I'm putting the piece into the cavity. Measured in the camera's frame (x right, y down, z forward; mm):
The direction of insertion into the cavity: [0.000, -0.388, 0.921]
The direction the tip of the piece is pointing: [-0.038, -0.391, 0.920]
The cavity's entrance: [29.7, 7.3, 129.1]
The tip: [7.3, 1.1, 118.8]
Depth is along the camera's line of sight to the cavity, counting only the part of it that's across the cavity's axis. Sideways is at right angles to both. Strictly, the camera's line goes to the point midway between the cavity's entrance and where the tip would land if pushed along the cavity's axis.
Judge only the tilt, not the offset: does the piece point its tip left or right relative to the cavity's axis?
Left
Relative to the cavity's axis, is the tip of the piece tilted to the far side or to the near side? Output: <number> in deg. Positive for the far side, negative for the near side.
-0.9
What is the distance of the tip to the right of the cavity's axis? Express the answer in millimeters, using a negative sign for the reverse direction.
-18
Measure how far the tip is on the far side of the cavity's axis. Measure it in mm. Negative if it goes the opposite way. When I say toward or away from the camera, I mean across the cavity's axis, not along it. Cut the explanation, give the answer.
-17
